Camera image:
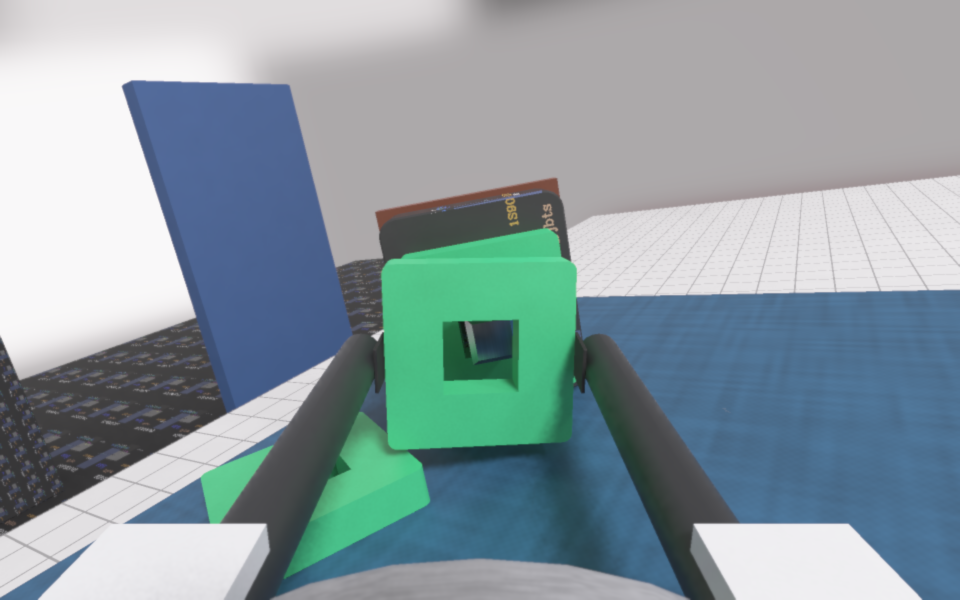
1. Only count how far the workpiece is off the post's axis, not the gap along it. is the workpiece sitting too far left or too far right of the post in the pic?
too far left
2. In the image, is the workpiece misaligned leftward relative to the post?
Yes
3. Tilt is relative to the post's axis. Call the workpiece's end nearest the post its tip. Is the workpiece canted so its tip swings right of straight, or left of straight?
Left
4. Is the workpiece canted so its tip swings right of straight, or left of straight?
Left
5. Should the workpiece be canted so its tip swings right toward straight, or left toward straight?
Right
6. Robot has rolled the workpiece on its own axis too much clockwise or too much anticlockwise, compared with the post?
clockwise
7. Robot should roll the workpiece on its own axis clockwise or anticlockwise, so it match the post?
anticlockwise
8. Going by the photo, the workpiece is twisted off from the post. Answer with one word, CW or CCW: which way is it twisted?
CW
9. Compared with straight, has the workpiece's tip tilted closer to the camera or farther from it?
Farther from the camera.
